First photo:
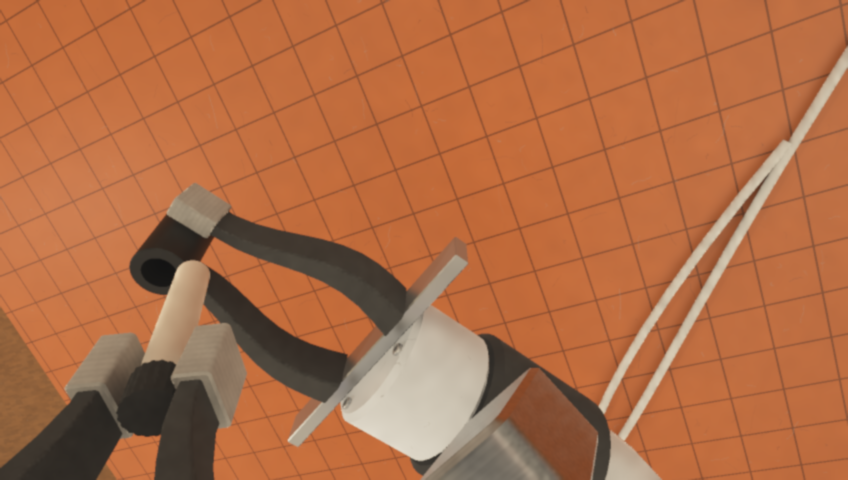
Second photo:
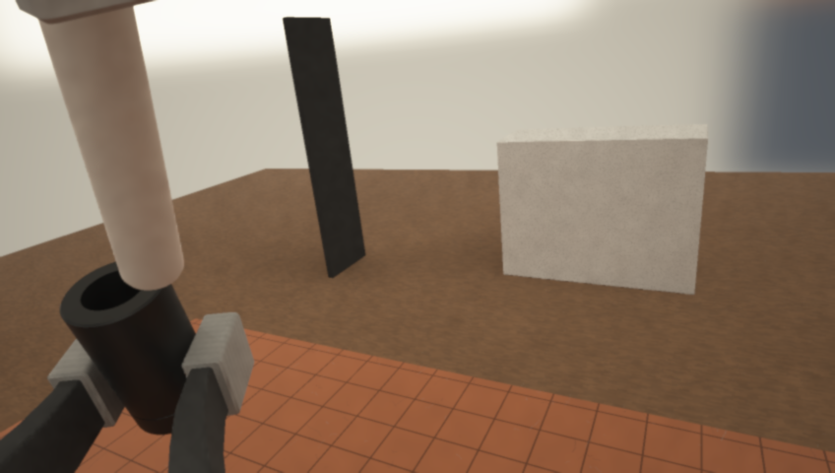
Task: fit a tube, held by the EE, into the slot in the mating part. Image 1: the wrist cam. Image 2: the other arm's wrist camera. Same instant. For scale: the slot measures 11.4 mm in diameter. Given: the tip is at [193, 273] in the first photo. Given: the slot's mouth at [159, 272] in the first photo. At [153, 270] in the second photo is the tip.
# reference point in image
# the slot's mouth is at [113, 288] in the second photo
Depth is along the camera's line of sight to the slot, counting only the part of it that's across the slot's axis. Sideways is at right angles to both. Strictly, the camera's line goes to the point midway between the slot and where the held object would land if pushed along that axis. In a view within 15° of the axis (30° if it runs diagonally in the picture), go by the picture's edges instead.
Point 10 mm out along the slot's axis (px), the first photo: [147, 291]
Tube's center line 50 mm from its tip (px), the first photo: [162, 373]
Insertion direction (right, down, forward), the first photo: [-0.07, -0.51, 0.86]
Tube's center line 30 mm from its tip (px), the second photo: [111, 104]
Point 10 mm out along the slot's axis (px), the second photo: [89, 248]
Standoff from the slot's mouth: 10.5 mm
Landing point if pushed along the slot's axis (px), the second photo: [176, 315]
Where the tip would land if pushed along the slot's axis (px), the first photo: [204, 254]
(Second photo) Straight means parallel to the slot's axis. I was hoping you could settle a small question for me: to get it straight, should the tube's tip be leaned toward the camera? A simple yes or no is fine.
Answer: Yes
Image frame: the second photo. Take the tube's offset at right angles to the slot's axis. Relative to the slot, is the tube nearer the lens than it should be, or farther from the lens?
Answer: Nearer
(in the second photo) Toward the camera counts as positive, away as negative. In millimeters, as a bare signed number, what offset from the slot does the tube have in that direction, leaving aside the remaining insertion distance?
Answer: 15.5
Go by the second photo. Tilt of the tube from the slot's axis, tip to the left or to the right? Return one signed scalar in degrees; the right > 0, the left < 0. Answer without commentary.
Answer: -7.4
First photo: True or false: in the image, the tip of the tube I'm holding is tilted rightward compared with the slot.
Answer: False
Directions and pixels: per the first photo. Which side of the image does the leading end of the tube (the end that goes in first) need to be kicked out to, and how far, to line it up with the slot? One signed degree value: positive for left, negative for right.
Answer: -4.8°
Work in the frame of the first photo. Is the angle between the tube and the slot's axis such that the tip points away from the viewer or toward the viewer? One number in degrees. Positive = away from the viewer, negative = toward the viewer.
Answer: 12.6
